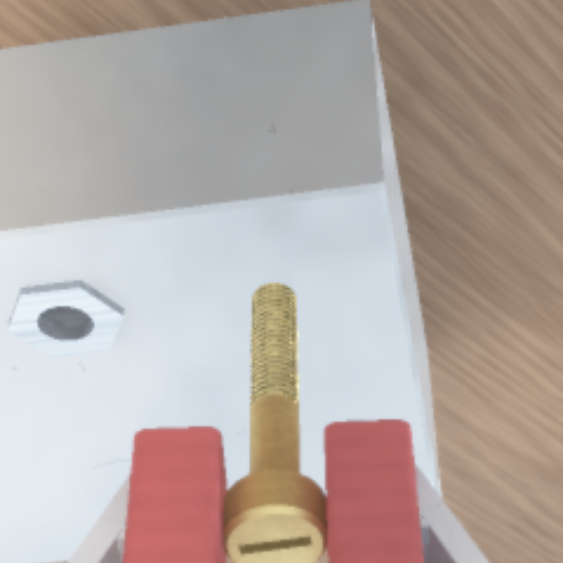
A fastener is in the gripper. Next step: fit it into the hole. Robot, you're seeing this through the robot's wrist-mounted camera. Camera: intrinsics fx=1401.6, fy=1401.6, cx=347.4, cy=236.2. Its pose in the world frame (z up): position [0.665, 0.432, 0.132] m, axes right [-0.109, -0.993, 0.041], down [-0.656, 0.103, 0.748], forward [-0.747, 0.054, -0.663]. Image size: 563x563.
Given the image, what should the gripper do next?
Tilt the fastener's tail end 11° to the far side, pivoting on its leading end. Shift the fastener 2.28 cm left and 1.16 cm to the far side. Then slide it straight in.

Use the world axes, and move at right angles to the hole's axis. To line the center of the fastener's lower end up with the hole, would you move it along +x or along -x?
-x

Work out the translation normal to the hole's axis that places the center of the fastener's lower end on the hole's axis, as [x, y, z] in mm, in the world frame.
[-5.8, 24.9, 0.0]

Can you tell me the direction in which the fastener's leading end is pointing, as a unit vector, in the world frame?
[-0.18, 0.02, -0.98]
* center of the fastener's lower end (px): (274, 298)
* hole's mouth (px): (65, 323)
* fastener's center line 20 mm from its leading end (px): (274, 432)
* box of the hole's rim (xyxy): [37, 306, 93, 340]
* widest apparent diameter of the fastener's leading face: 44 px
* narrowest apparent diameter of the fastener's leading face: 34 px
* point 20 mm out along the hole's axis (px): (47, 474)
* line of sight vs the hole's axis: 52°
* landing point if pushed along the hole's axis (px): (274, 269)
